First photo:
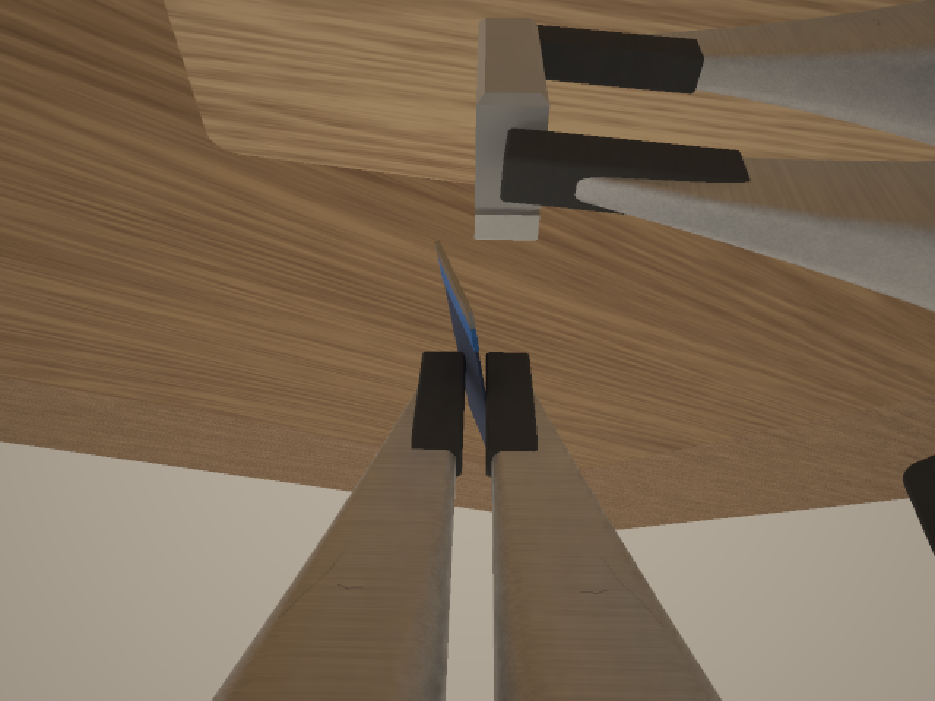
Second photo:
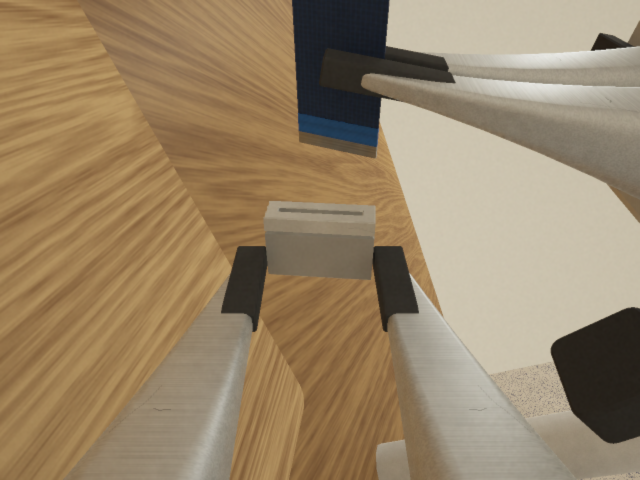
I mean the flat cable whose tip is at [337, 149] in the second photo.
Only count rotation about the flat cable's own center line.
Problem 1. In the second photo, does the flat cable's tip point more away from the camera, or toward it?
away
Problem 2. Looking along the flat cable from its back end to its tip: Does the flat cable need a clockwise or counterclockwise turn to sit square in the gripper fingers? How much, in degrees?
counterclockwise, 17 degrees
